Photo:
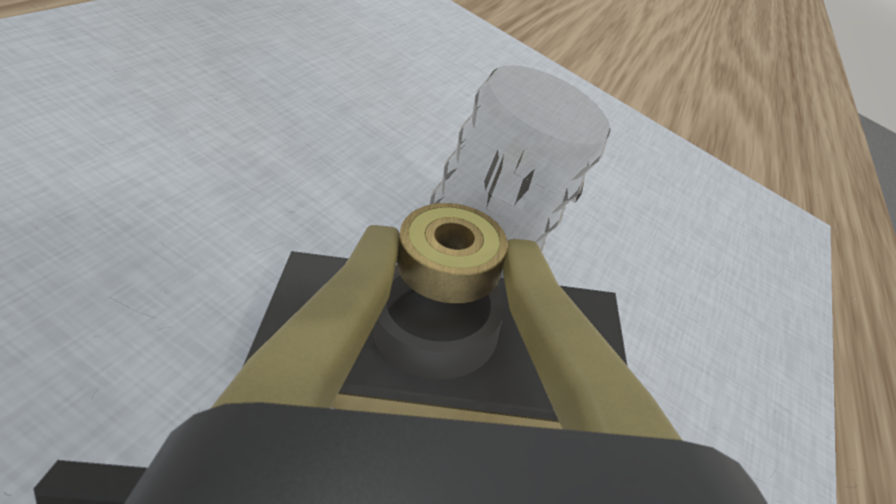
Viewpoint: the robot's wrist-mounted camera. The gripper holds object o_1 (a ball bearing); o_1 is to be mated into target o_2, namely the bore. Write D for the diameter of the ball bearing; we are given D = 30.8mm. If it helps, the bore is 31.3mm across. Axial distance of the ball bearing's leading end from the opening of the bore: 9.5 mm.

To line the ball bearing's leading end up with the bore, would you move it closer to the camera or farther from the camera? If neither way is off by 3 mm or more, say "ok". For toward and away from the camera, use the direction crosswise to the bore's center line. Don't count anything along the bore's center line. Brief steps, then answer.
Leading end at [448, 264], bore at [438, 300]
Gap along the axis ≈ 9.5 mm
Pushed straight in, it lands at [445, 287]
Its miss has a component of 14.1 px farther from the camera
Scale that way ≈ 2.37 px/mm
Offset = 14.1 / 2.37 = 5.9 mm
Final answer: Closer

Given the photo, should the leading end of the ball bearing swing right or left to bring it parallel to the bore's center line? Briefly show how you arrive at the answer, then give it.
Leading end at [448, 264]
10 mm back along its center line: [453, 239]
If it were straight, that would be at [452, 238]
The difference has a component of 1.6 px right
At about 3.54 px/mm, that's 1.6 / 3.54 = 0.5 mm
Its rear end leans asin(0.5 / 10) = 3° that way, so its leading end points left
Final answer: Right

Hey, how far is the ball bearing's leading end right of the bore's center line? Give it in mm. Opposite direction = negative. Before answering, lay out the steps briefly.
Leading end at [448, 264], bore at [438, 300]
Gap along the axis ≈ 9.5 mm
Pushed straight in, it lands at [445, 287]
Its miss has a component of 5.5 px right
Scale that way ≈ 3.34 px/mm
Offset = 5.5 / 3.34 = 1.6 mm
Final answer: 1.6

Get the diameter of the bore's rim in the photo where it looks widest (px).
105

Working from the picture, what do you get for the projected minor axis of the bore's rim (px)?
75

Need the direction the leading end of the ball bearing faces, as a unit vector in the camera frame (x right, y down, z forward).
[-0.14, 0.74, 0.66]

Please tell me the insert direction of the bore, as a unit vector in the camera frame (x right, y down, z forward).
[-0.09, 0.75, 0.66]

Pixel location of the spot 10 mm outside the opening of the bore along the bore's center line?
[441, 276]
